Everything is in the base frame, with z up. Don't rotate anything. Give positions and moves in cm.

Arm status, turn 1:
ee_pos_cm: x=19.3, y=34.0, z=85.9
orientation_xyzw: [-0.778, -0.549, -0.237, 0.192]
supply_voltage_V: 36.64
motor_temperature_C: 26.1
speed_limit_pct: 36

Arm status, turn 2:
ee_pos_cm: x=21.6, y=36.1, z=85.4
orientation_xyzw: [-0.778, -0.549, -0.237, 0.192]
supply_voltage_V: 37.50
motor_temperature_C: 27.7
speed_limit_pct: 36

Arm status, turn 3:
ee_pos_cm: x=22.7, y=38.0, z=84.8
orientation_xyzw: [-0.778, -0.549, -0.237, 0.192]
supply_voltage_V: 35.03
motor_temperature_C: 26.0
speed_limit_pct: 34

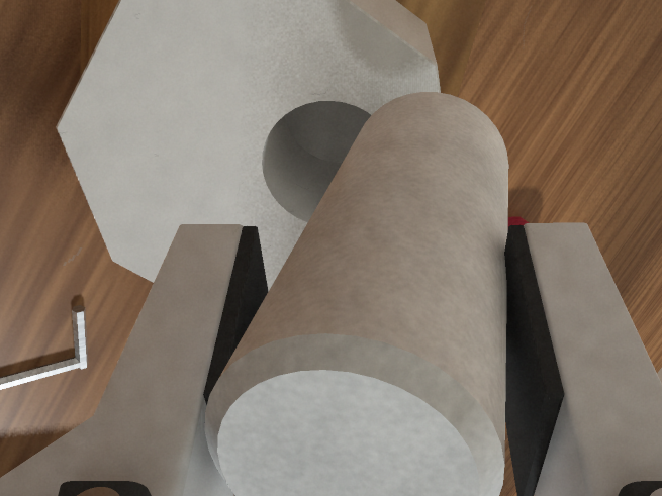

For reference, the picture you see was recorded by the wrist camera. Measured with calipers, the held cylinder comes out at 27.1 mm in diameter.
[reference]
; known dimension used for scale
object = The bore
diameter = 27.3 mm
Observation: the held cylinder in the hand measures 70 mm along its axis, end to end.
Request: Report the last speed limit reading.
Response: 34%

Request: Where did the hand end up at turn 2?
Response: x=21.6, y=36.1, z=85.4
